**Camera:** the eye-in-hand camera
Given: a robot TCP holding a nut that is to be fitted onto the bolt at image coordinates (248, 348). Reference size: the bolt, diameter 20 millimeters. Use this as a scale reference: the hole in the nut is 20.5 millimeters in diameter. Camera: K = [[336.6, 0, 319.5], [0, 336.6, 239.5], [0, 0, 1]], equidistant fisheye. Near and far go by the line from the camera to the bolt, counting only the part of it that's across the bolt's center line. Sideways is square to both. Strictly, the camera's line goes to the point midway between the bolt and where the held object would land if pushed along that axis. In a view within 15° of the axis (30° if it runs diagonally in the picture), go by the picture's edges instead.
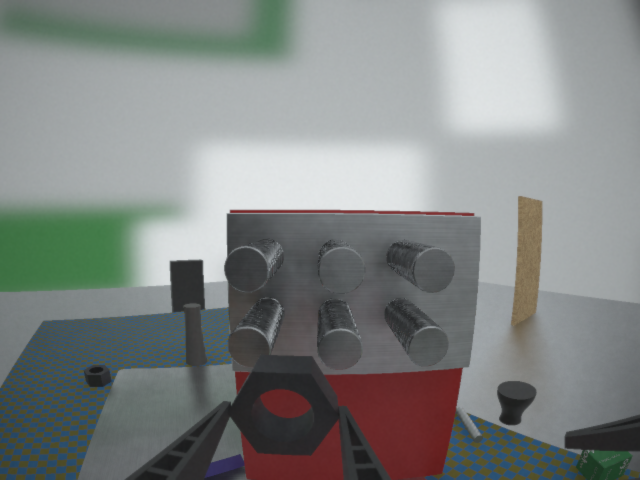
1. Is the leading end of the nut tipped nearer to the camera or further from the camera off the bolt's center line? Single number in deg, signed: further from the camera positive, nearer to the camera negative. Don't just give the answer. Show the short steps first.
Leading end at (287, 394)
10 mm back along its center line: (284, 407)
If it were straight, that would be at (284, 408)
The difference has a component of 1.3 px nearer to the camera
At about 2.38 px/mm, that's 1.3 / 2.38 = 0.5 mm
Its back end leans asin(0.5 / 10) = 3° that way, so its leading end points further from the camera
Answer: 3
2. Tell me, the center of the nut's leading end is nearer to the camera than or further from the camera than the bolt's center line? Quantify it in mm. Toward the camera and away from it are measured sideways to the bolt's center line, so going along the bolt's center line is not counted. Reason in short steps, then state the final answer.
Leading end at (287, 394), bolt at (248, 348)
Gap along the axis ≈ 21.8 mm
Pushed straight on, it lands at (291, 370)
Its miss has a component of 6.3 px further from the camera
Scale that way ≈ 2.07 px/mm
Offset = 6.3 / 2.07 = 3.0 mm
Answer: 3.0 mm further
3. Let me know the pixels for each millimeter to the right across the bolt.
2.3
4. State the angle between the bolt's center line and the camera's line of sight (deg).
25
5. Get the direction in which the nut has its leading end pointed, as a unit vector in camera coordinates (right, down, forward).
[0.00, 0.00, 1.00]
